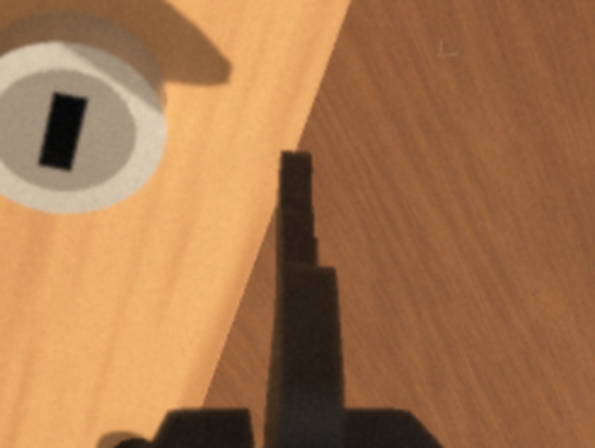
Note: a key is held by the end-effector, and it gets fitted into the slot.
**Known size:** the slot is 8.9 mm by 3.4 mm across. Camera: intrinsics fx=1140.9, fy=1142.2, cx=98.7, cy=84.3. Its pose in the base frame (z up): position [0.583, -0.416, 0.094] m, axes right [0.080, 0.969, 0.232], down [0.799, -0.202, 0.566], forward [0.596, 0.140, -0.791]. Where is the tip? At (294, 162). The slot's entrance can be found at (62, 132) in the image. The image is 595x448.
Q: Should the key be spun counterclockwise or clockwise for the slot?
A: Clockwise
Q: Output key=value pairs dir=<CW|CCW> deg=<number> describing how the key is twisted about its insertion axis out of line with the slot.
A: dir=CCW deg=11
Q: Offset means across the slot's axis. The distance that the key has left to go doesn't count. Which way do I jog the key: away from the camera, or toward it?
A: toward
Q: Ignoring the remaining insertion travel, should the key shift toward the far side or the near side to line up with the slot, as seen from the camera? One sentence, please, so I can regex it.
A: It should shift toward the near side.
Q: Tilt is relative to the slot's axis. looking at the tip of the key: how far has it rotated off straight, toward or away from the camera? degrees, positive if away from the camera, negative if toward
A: +6°
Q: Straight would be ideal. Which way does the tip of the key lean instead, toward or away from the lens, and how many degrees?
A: Away from the lens, 6°
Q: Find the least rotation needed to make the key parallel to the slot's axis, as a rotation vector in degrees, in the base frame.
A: [-5, 6, 1]
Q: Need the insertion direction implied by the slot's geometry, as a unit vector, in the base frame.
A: [0.08, 0.27, -0.96]
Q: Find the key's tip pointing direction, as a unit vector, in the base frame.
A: [0.19, 0.35, -0.92]
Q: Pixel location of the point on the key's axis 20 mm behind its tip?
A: (296, 286)
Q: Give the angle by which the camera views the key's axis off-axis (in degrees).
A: 30
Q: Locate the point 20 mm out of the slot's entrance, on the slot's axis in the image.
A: (44, 272)
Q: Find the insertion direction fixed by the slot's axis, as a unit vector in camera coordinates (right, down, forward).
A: [0.05, -0.53, 0.84]
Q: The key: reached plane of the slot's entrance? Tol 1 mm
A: yes
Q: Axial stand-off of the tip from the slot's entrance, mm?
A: 0 mm
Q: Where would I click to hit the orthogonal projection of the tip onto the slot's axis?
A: (62, 134)
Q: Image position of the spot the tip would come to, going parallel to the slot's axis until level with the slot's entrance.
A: (293, 159)
